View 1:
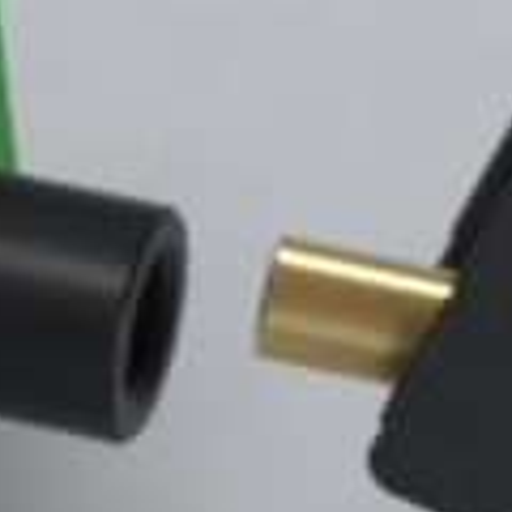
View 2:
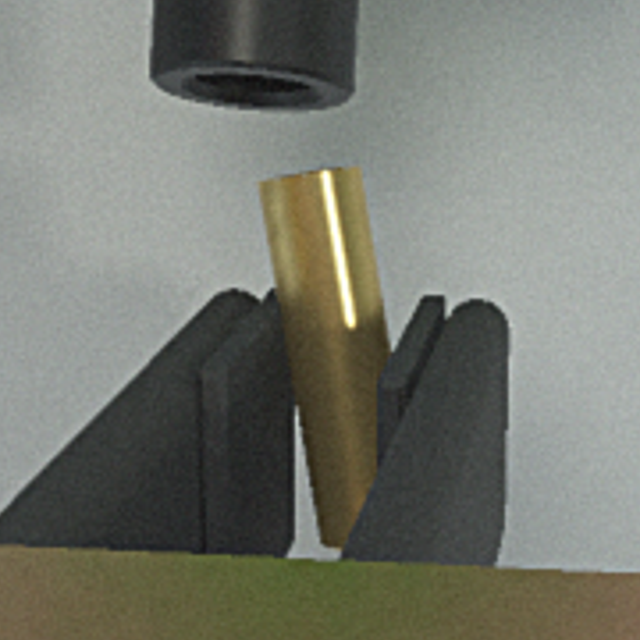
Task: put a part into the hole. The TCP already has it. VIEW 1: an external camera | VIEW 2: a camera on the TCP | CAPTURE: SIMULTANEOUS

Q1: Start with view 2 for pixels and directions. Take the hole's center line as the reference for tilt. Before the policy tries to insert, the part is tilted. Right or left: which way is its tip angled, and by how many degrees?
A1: Left, 12.8 degrees

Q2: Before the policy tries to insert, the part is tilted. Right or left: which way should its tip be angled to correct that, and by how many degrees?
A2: Right, 12.8 degrees

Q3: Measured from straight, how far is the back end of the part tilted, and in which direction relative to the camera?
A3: 12.1°, away from the camera

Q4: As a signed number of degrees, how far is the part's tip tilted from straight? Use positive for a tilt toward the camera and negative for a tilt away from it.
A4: +12.1°

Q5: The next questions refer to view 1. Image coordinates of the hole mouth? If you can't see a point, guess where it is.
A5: (152, 326)

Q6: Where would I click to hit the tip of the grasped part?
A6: (266, 294)

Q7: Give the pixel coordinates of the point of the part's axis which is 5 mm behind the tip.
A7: (345, 312)

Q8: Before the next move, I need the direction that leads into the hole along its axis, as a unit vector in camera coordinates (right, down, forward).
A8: [-0.95, -0.19, 0.25]

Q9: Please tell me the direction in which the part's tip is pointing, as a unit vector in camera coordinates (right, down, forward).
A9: [-0.97, -0.22, -0.05]

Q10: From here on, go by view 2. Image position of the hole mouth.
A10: (252, 90)

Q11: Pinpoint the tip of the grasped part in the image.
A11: (308, 172)

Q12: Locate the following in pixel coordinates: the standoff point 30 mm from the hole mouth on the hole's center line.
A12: (230, 491)

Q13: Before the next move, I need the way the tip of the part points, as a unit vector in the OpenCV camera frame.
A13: [-0.14, -0.97, -0.19]

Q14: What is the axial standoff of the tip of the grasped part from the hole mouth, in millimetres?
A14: 6.0 mm

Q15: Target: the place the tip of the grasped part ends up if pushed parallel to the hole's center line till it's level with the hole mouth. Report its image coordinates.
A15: (312, 93)

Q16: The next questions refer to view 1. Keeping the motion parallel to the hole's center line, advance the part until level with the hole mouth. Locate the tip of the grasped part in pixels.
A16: (175, 275)
